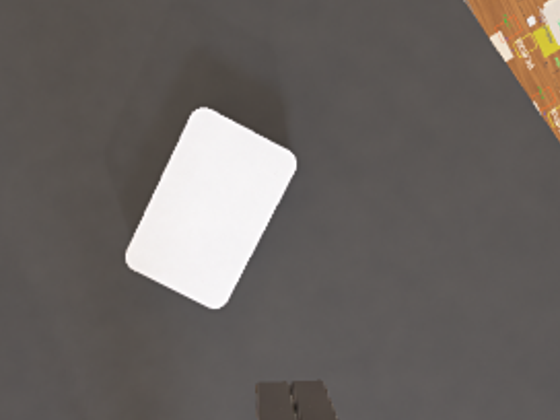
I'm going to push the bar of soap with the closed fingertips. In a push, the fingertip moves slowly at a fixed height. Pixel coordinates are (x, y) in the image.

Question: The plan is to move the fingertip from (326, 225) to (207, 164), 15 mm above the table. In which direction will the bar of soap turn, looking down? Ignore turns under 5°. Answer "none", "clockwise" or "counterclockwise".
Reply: counterclockwise
